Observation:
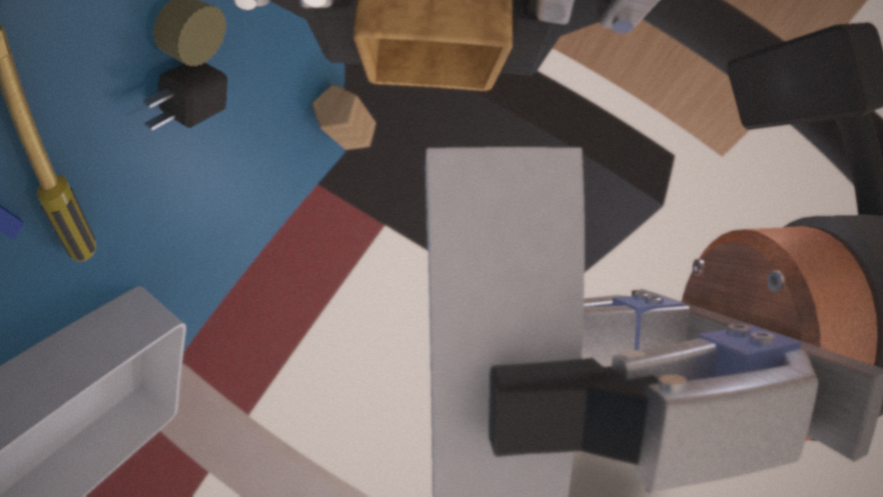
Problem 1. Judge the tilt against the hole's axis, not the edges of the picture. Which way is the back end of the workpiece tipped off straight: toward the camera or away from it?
The back end is tipped away from the camera.
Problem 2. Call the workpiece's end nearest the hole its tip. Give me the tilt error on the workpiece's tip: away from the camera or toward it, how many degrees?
Toward the camera, 2°
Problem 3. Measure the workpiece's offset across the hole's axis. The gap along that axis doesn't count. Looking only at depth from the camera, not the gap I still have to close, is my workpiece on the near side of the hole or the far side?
It's on the near side.
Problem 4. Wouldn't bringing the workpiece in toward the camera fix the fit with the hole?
No
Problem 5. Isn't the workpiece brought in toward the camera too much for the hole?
Yes
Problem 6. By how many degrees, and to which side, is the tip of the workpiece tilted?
5° to the left
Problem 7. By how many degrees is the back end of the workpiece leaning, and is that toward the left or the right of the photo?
5°, toward the right.
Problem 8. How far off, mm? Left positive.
-15.4 mm
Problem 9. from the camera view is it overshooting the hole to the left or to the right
to the right
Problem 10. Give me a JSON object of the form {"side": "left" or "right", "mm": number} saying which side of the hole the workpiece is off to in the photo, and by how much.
{"side": "right", "mm": 15.4}
